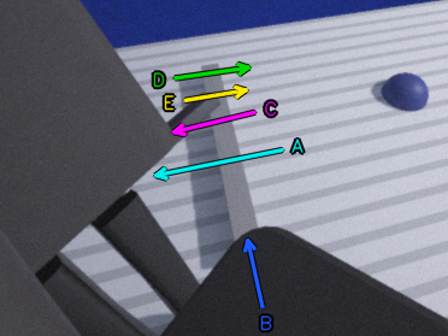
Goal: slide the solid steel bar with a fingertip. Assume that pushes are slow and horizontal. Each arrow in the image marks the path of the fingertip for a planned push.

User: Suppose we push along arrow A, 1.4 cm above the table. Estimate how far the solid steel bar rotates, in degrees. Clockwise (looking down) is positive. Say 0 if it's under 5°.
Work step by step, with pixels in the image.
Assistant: The push goes from [282, 150] to [156, 175].
In the image, it goes mostly left.
The center of mass is at [226, 144].
The push's line passes below the center of mass.
Pushing left, below the center of mass, turns it clockwise.
Answer: 45
